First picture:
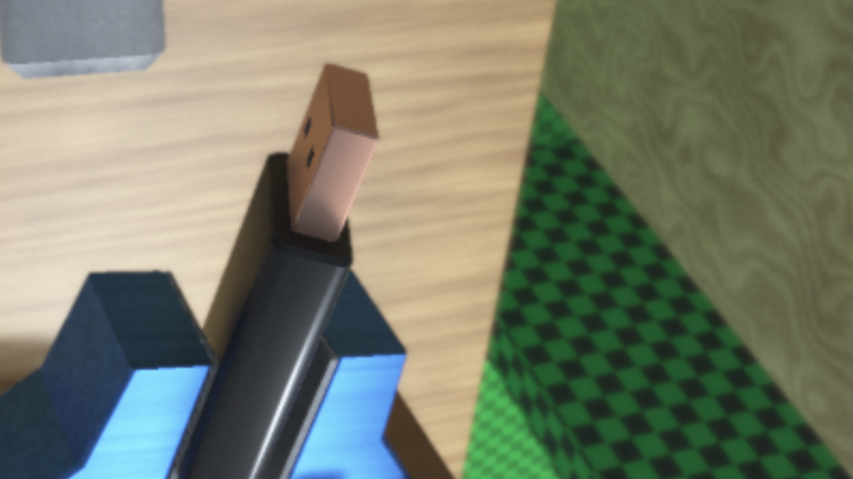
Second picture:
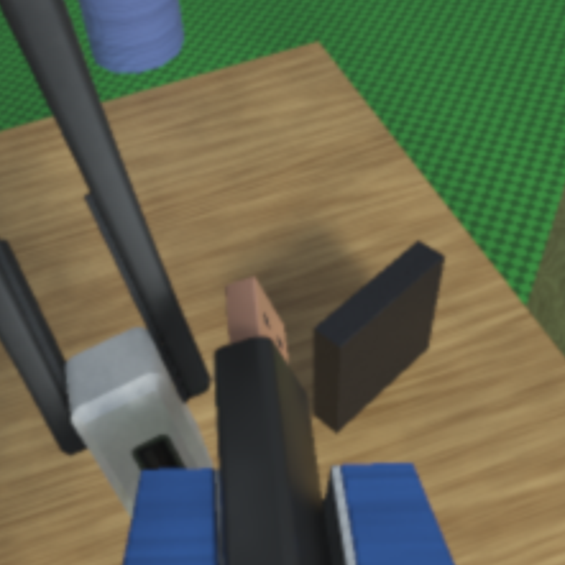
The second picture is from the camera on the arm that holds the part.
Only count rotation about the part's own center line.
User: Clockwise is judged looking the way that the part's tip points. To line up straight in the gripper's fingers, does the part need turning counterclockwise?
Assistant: no
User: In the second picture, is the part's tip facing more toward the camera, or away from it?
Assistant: away
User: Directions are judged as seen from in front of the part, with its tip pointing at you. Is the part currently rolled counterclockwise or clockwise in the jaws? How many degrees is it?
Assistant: clockwise, 23°
